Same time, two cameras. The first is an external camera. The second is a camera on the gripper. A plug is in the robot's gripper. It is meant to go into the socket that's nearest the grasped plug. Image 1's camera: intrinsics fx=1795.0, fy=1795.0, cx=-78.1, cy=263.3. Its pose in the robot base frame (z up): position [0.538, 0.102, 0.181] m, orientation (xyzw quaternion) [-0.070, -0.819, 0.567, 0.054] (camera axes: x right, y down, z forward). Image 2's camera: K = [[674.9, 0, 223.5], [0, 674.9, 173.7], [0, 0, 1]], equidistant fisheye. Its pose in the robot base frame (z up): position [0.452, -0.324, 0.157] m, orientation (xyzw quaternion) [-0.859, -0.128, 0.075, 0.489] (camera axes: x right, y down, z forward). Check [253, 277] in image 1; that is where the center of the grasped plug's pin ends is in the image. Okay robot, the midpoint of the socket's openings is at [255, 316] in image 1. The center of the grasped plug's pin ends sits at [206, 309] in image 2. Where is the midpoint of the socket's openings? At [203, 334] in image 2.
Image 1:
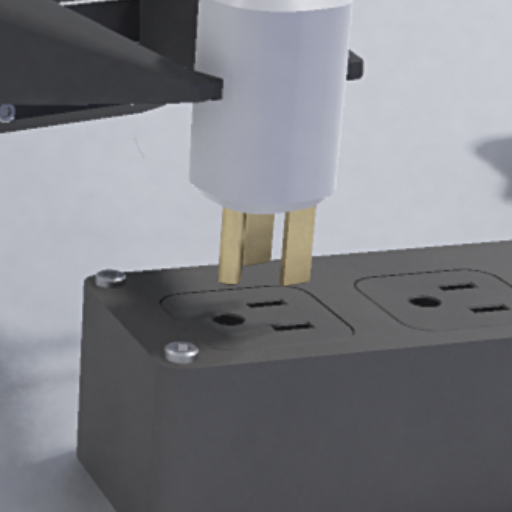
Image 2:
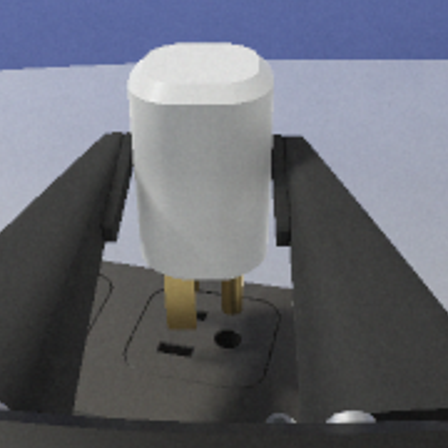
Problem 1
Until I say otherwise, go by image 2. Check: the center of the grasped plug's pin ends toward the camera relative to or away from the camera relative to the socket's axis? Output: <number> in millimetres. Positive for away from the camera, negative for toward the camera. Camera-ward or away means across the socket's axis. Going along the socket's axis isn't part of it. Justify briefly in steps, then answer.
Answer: Image 2: tip at [206, 309], socket at [203, 334]
Image 1: tip at [253, 277], socket at [255, 316]
Let g be the gap along the axis, d the offset away from image 2's camera, and s the offset to the right in image 2
s ≈ 0.8 mm
In image 2 it looks 5.7 mm out along the axis: 0.72 g + 0.7 d = 5.7
In image 1 it looks 7.7 mm out along the axis: 0.93 g - 0.28 d - 0.24 s = 7.7
Solving: g = 8.4 mm, d = -0.4 mm
Answer: -0.4
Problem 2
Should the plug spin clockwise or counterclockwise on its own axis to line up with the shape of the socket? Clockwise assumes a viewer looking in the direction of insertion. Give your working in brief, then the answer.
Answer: Across its tip, its midline runs from [170, 308] to [242, 310]
Matched to the socket, that would run from [172, 304] to [241, 315]
So it's rolled about 12° counterclockwise
Answer: Clockwise
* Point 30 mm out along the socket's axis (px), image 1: [266, 174]
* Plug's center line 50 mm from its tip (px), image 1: [273, 31]
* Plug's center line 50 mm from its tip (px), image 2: [201, 109]
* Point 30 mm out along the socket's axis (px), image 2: [200, 231]
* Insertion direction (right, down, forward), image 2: [0.00, 0.86, 0.51]
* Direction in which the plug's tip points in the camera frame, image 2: [0.00, 0.86, 0.51]
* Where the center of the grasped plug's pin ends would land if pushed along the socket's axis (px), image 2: [207, 335]
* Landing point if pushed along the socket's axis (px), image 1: [250, 316]
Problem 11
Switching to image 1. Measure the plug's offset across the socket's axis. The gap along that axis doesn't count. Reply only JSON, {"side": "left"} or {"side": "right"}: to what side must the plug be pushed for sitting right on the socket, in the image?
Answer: {"side": "right"}
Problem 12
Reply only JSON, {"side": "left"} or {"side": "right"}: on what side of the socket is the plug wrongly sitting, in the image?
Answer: {"side": "left"}
